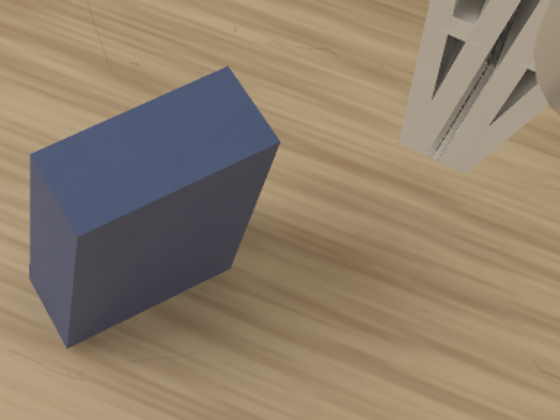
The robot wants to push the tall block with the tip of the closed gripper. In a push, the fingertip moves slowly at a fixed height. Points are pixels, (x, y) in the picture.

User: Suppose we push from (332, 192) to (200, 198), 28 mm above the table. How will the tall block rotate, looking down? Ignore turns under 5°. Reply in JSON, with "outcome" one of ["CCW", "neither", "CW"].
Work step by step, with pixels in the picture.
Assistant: In the picture, it goes mostly left.
The center of mass is at (141, 217). Projected to the push's height, it's at (137, 239).
The push's line passes above the center of mass.
Pushing left, above the center of mass, turns it counterclockwise.
Answer: {"outcome": "CCW"}
